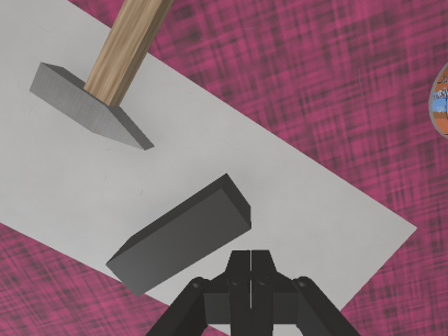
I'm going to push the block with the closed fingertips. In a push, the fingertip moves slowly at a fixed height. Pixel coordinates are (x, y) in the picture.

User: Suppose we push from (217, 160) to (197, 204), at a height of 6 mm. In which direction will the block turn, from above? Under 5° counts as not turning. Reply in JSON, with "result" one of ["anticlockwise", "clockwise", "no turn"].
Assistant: {"result": "clockwise"}
